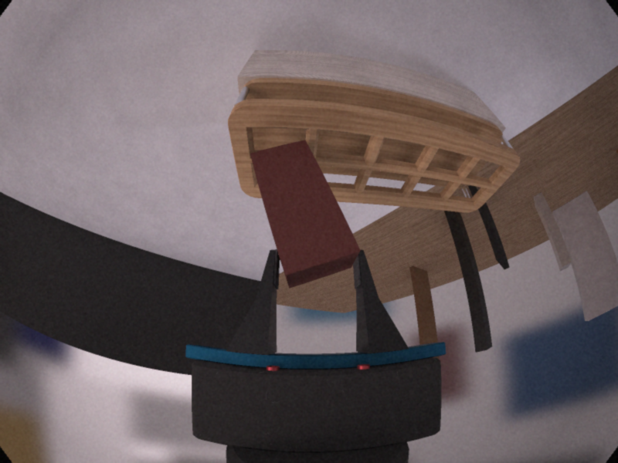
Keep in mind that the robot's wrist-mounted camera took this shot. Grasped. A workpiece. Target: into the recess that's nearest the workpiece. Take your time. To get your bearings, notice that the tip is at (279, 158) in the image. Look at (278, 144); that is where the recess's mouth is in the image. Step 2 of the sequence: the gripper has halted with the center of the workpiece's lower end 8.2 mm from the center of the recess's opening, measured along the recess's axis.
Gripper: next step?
Tilt the workpiece's tail end 19° left, pivoting on its tip. Twist it 5° clockwise, as seen from its tail end. Move the workpiece 0.0019 m left and 0.0046 m toward the camera. Then guide it straight in.

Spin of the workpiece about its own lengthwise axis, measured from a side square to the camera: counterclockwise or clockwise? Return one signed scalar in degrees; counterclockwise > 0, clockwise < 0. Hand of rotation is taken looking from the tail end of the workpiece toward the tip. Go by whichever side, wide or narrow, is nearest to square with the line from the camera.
-10

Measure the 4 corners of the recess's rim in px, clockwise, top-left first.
(249, 129), (307, 131), (304, 158), (252, 156)

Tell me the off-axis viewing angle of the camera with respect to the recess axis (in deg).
39°

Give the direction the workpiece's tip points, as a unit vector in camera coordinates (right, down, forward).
[-0.32, -0.84, 0.44]

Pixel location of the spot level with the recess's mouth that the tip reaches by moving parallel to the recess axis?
(280, 150)
